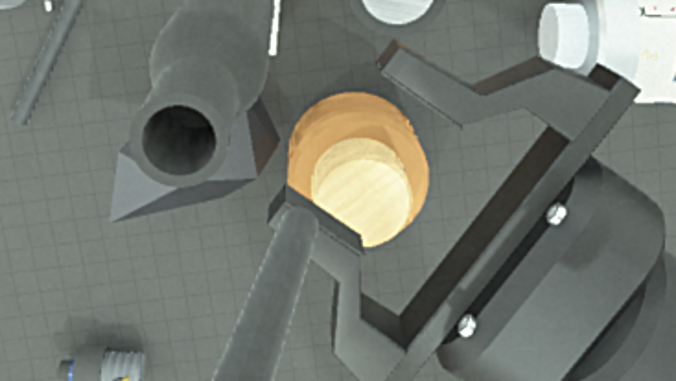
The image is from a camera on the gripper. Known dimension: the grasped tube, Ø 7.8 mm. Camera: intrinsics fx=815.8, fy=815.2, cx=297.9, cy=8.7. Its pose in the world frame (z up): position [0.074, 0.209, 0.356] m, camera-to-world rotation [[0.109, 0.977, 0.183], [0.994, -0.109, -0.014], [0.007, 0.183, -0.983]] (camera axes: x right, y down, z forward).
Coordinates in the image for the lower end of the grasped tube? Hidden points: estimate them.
(299, 225)
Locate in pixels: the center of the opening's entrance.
(178, 140)
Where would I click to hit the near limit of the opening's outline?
(184, 105)
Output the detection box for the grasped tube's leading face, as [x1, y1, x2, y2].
[280, 207, 318, 244]
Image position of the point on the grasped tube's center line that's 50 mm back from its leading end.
(248, 365)
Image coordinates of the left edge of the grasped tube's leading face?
(280, 221)
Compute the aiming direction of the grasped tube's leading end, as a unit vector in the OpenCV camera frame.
[0.15, -0.14, 0.98]
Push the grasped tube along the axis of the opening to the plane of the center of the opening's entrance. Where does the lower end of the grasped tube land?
(299, 218)
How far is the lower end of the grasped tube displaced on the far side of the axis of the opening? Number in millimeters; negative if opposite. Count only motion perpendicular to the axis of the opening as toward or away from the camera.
+12.6
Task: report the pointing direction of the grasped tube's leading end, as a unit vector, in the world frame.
[0.06, 0.15, -0.99]
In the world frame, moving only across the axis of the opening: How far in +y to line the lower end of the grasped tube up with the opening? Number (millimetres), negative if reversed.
-22.3
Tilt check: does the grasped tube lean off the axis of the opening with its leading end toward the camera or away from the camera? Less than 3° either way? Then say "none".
none
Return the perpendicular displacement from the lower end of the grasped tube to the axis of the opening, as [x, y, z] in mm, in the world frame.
[-19.5, -22.3, 0.0]
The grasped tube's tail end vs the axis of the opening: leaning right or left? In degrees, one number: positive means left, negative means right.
+9
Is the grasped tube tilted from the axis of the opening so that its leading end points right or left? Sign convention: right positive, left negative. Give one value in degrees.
+9
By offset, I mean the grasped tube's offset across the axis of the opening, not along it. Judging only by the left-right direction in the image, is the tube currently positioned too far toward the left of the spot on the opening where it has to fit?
No
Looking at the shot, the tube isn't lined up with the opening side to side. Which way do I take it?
Left
